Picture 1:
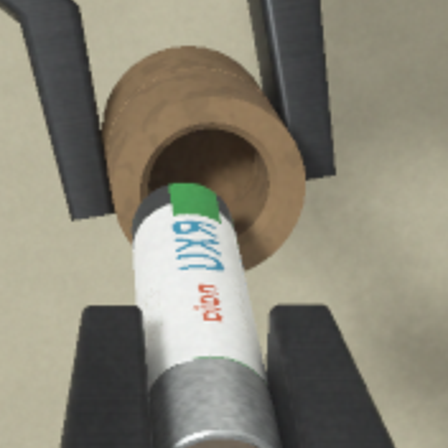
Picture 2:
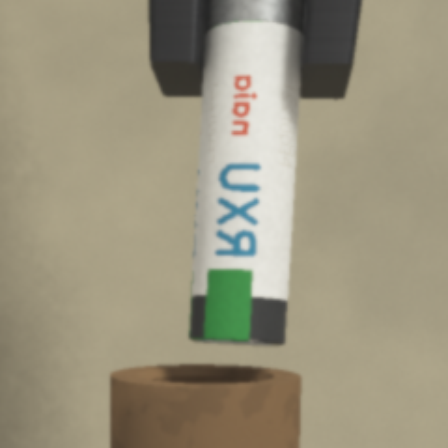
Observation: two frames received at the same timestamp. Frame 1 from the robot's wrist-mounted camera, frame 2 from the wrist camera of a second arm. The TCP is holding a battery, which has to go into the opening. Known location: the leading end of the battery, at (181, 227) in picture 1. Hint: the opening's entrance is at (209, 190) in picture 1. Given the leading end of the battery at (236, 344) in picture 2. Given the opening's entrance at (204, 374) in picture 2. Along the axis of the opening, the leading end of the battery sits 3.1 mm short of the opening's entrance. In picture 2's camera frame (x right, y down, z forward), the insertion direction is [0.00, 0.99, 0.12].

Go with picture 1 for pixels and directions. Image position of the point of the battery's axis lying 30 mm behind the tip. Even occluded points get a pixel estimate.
(205, 387)
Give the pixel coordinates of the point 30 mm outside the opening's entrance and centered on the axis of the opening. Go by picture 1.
(253, 303)
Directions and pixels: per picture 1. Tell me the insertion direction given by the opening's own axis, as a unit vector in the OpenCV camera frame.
[-0.04, -0.32, 0.95]
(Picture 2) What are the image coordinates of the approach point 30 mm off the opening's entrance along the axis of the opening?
(207, 87)
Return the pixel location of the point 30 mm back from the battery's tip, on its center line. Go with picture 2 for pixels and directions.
(252, 68)
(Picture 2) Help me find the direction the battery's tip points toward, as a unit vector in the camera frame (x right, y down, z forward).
[-0.06, 1.00, 0.01]
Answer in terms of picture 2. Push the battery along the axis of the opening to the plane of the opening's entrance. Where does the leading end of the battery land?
(235, 372)
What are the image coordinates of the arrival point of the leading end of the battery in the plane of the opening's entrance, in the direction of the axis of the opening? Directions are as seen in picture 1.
(178, 217)
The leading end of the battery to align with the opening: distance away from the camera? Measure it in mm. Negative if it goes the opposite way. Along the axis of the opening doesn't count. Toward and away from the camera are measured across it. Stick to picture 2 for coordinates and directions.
-2.8
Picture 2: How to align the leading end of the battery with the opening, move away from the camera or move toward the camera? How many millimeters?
Toward, 2.8 mm
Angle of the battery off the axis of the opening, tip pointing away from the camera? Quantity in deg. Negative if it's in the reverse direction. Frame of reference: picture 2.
-6
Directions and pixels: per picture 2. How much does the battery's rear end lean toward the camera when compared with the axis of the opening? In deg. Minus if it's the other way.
-6
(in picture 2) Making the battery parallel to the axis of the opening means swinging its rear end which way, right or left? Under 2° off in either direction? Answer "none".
Left
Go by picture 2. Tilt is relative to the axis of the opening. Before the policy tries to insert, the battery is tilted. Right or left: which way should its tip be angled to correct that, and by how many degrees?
Right, 3 degrees
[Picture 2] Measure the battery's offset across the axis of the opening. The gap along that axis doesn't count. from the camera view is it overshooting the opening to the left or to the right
to the right
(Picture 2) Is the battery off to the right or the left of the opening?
It's off to the right.
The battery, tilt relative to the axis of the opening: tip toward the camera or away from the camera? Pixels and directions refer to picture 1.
Toward
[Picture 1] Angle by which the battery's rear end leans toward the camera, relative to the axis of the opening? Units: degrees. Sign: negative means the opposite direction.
-5
